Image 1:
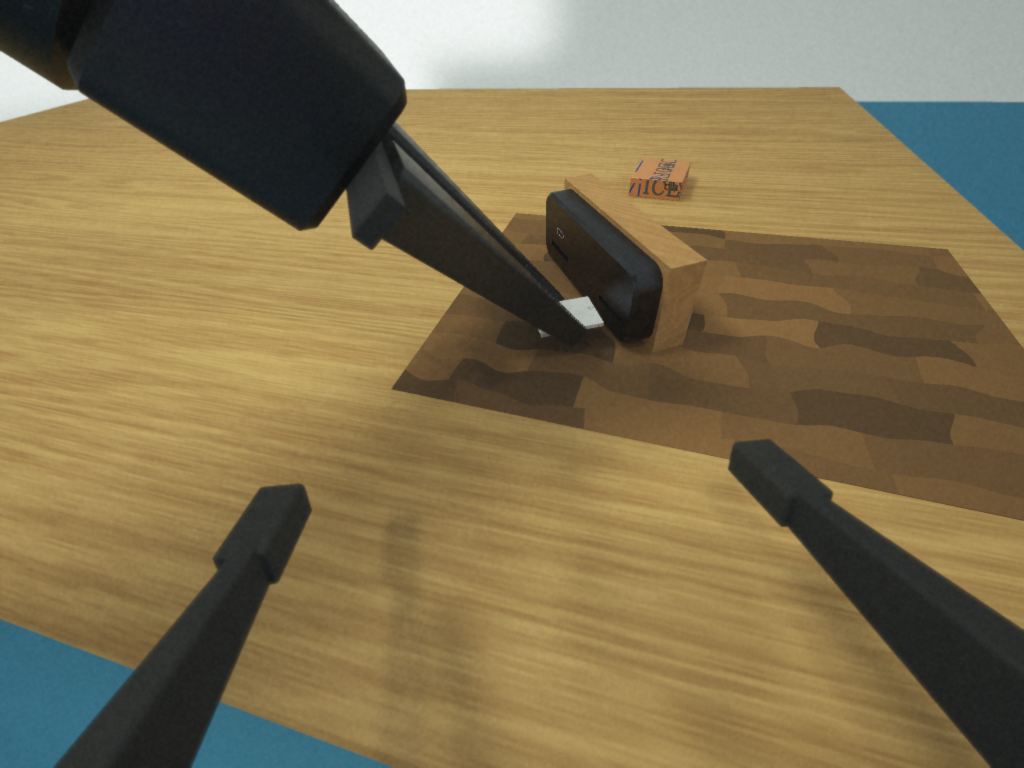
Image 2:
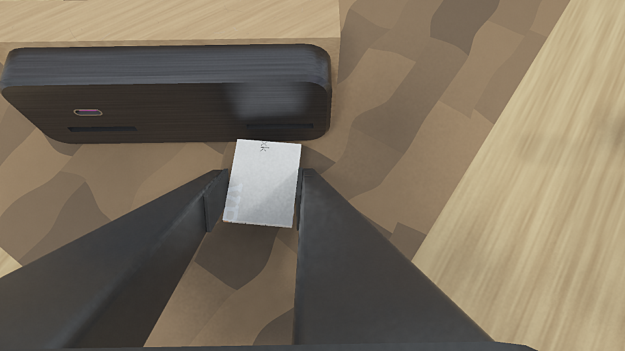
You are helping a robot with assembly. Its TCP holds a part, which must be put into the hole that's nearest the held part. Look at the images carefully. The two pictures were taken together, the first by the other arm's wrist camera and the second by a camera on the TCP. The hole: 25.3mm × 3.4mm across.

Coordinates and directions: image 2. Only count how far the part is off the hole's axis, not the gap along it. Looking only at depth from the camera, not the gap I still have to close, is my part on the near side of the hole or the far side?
It's on the far side.
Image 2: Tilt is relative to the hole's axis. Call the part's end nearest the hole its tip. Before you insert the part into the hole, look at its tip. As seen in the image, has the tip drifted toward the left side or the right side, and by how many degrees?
The right side, 6.1 degrees
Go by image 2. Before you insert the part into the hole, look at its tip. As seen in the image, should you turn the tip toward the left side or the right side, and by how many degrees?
The left side, 6.1 degrees
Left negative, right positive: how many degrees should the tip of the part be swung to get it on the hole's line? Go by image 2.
-6.1°
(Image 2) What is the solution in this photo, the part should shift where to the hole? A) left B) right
B
